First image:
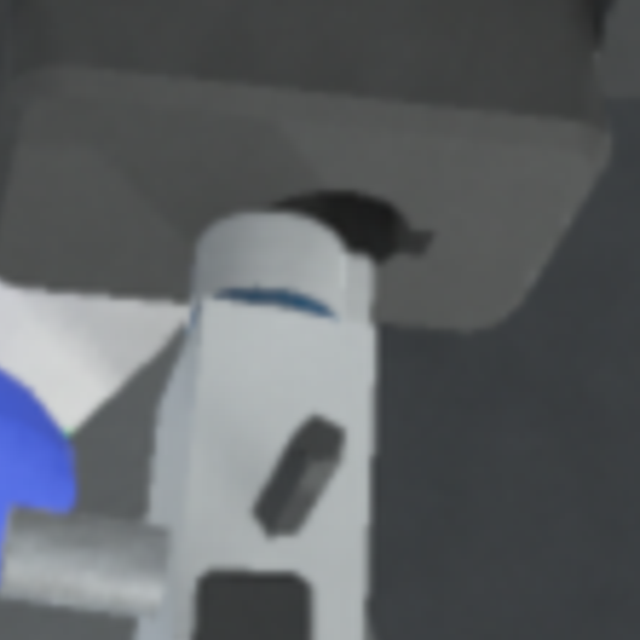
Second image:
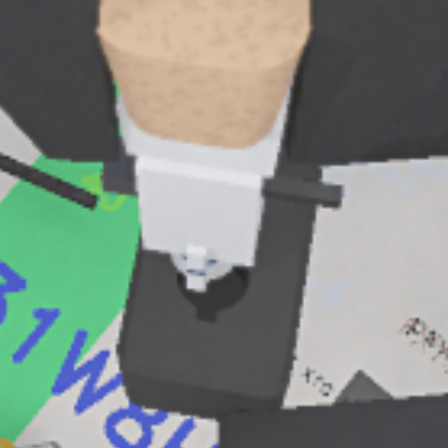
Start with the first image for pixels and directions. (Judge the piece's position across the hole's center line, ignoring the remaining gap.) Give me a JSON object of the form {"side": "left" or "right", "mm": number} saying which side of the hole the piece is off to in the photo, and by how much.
{"side": "left", "mm": 4}
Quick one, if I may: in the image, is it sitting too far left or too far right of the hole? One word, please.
left
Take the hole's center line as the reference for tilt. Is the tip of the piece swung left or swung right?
It's swung right.
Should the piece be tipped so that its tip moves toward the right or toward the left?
Its tip should move toward the left.
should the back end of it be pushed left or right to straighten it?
right
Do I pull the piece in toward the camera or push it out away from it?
Pull it in toward the camera, 1 mm.
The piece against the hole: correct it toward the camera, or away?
toward the camera
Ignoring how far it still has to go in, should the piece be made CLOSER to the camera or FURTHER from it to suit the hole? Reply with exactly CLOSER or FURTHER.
CLOSER
